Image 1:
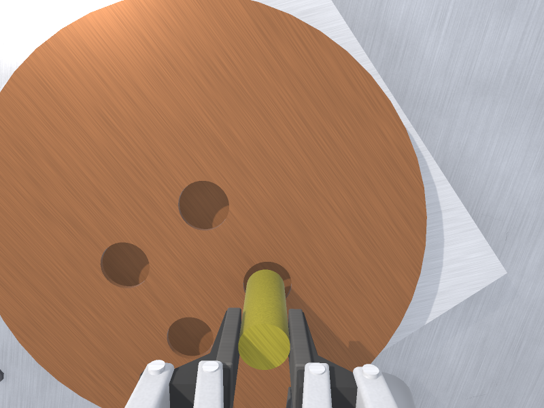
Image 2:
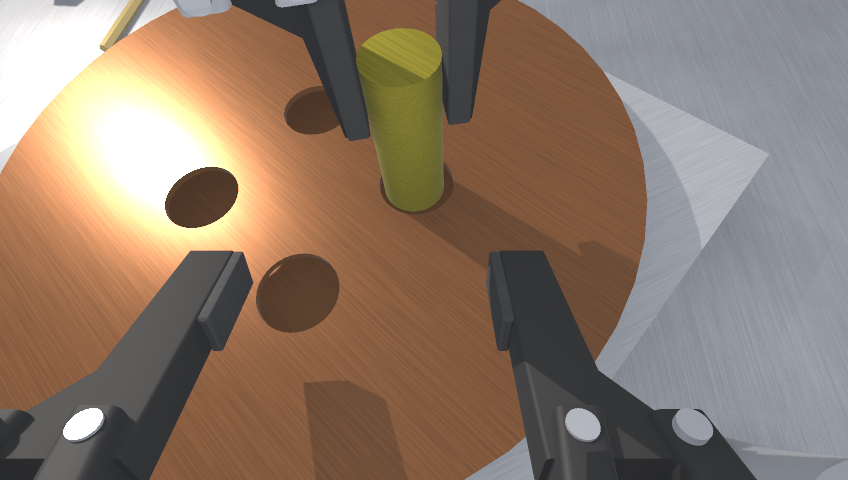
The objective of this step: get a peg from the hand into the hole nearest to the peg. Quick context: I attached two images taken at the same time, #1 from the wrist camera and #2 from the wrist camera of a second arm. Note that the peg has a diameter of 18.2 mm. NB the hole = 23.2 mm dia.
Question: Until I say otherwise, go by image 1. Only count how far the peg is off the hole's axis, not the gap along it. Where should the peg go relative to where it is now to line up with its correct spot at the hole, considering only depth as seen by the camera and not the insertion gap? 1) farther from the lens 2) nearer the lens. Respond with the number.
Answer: 2
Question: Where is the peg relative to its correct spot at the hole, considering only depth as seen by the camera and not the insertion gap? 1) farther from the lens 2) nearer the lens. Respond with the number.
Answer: 1
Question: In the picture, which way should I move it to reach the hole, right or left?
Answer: right
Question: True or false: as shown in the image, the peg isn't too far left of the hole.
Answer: False
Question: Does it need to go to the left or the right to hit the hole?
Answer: right
